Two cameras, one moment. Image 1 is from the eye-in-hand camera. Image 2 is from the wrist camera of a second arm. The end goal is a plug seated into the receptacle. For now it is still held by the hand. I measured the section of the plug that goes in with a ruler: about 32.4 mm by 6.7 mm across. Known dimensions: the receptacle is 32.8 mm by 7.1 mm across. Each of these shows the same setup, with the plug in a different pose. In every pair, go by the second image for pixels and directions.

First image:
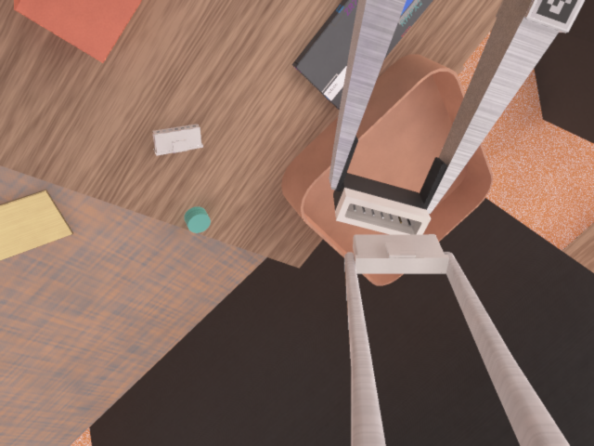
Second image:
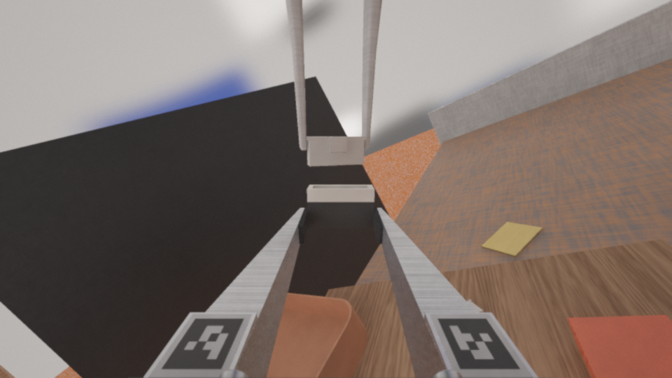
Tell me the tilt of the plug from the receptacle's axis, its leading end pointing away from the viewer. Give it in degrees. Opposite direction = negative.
0
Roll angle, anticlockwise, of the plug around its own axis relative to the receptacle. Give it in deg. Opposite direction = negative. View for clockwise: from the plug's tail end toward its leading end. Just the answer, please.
17
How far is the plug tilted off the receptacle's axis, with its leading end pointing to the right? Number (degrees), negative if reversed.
0
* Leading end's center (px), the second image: (336, 164)
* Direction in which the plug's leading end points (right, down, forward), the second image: [0.00, 0.97, 0.23]

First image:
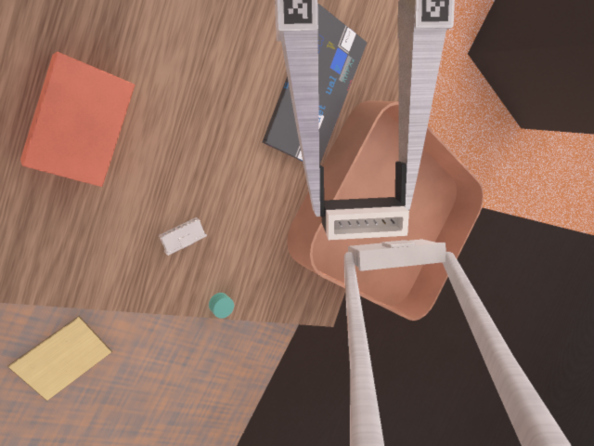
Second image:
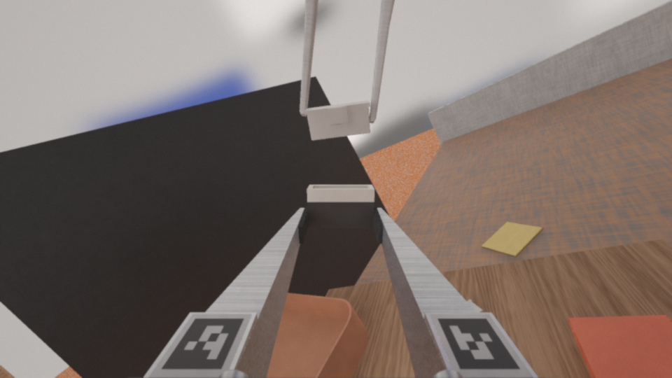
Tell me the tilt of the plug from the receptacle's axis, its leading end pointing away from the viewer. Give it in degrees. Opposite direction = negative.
15
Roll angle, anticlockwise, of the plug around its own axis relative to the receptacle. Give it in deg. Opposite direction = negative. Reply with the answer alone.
0
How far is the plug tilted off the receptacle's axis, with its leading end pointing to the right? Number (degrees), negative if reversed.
7
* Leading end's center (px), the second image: (340, 135)
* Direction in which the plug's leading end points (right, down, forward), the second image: [0.12, 0.87, 0.48]
